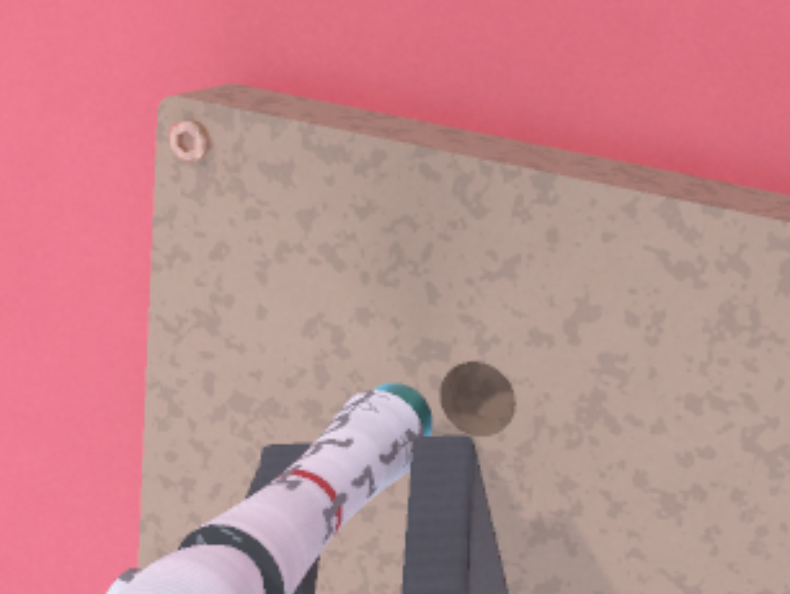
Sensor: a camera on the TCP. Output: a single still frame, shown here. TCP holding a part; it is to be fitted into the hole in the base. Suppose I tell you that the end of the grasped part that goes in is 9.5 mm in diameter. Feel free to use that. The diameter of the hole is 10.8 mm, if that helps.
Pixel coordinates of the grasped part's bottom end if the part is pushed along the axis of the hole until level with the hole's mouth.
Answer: (421, 394)
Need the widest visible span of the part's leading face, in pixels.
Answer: 69 px
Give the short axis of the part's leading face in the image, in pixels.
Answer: 59 px
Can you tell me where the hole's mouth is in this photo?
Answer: (477, 399)
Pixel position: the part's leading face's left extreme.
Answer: (368, 412)
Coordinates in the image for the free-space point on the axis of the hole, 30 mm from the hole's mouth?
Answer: (395, 494)
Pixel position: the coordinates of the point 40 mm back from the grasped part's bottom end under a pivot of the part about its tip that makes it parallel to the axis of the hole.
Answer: (252, 563)
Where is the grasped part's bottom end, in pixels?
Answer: (399, 415)
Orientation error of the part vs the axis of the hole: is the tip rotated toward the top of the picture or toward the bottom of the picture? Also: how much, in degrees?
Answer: 0 deg
